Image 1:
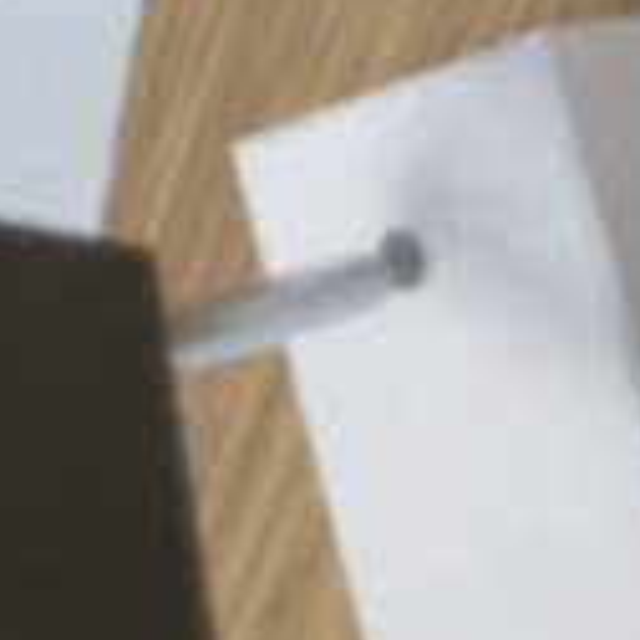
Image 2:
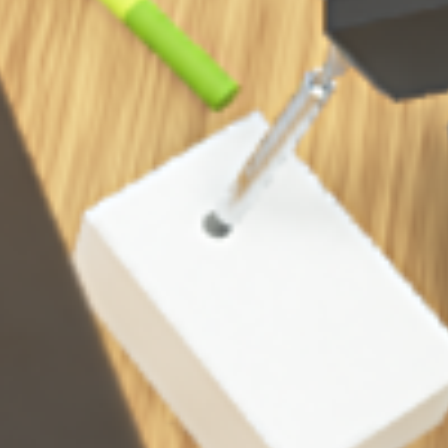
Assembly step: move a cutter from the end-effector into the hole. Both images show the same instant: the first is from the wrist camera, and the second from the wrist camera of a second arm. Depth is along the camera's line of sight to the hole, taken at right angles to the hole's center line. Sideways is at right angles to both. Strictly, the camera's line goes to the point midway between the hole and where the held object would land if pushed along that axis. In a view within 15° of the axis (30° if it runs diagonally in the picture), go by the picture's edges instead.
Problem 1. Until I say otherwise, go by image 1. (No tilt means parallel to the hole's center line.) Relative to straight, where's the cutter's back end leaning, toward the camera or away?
It's leaning toward the camera.
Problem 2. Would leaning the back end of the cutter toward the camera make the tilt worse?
Yes
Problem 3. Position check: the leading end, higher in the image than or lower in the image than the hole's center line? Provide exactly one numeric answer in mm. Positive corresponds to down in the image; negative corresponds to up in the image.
1
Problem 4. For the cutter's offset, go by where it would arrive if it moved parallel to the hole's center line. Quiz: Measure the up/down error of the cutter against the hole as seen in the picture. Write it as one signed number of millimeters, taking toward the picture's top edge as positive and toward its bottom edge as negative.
-1 mm
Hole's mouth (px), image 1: (401, 260)
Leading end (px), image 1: (369, 280)
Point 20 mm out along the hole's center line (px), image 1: (178, 312)
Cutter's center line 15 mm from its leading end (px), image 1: (250, 315)
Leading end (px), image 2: (228, 214)
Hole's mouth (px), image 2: (217, 225)
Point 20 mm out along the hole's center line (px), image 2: (244, 149)
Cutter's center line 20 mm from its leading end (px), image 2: (290, 124)
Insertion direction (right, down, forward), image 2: [-0.01, 0.56, 0.83]
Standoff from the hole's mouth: 4 mm
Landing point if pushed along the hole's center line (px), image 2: (223, 228)
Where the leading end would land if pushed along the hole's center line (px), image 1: (409, 271)
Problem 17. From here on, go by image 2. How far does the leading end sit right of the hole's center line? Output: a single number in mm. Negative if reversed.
1
